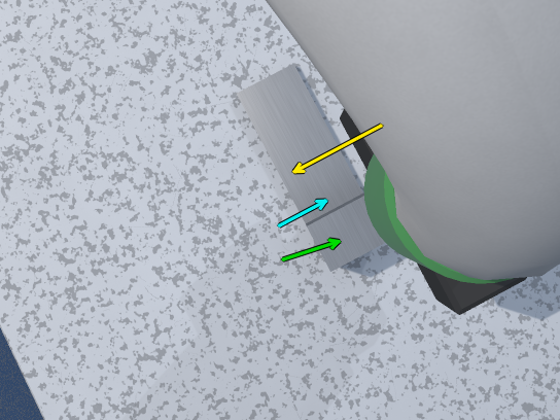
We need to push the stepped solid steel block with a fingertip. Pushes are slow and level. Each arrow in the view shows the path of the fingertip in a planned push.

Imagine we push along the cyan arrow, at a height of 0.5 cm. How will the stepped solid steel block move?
It slides along with almost no turn.
